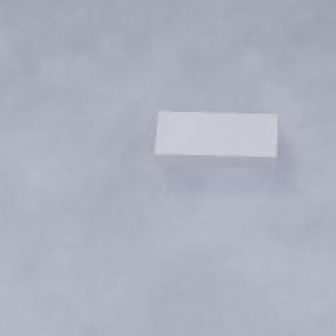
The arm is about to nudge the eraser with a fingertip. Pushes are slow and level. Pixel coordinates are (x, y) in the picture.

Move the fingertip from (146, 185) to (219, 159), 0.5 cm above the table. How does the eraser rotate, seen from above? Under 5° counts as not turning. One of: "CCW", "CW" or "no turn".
no turn
